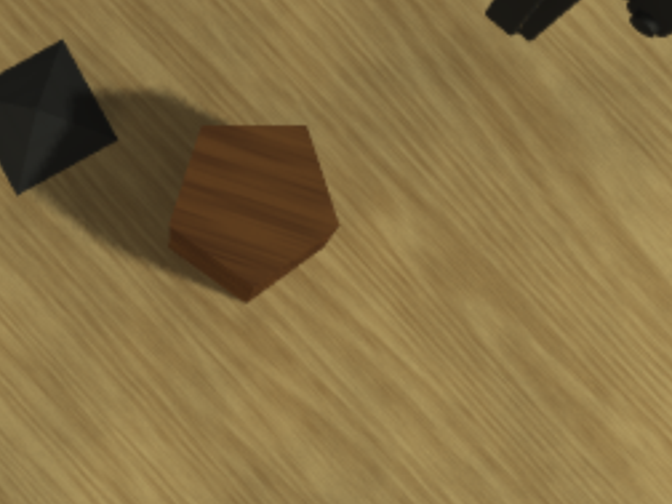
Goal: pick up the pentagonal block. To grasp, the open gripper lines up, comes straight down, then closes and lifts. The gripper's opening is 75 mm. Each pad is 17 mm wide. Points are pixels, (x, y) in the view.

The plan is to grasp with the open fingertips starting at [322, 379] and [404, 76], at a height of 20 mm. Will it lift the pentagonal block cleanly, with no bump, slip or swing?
No.
